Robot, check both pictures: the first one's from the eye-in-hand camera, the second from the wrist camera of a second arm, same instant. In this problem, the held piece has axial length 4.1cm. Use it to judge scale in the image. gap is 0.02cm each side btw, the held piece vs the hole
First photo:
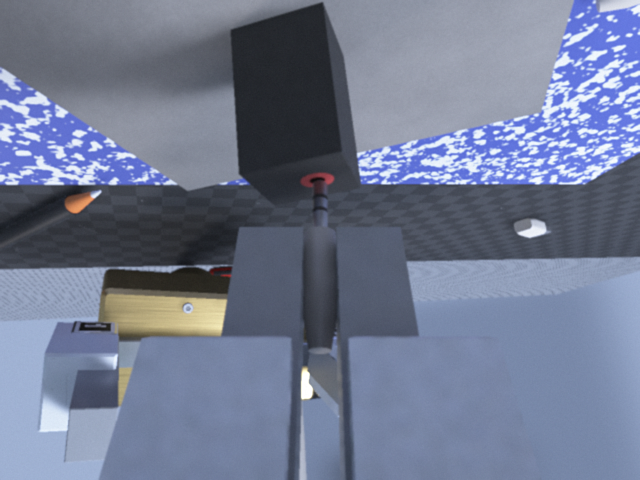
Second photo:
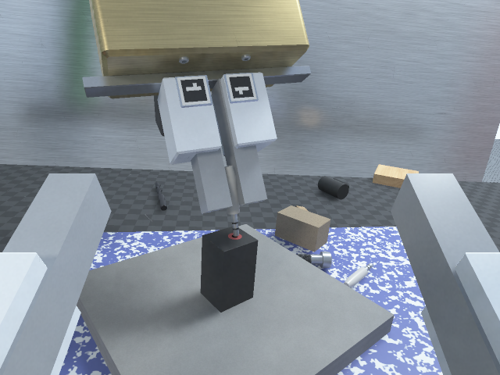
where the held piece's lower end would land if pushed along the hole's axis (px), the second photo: [236, 236]
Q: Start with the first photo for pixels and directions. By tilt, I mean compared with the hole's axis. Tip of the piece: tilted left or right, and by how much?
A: Right by 5°
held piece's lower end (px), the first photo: [320, 182]
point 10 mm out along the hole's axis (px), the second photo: [235, 220]
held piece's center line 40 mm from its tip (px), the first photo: [320, 347]
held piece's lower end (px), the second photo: [236, 236]
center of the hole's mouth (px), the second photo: [234, 236]
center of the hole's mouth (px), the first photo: [317, 180]
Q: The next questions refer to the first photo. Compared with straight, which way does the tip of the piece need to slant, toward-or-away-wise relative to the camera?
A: Toward the camera
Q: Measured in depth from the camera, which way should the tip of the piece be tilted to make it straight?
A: Toward the camera
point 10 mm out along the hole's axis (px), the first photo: [321, 219]
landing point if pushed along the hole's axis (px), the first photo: [319, 181]
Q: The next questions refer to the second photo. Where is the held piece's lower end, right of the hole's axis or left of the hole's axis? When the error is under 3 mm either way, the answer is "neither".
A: neither
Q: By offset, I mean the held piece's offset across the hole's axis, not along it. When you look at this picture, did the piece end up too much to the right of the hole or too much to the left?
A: right
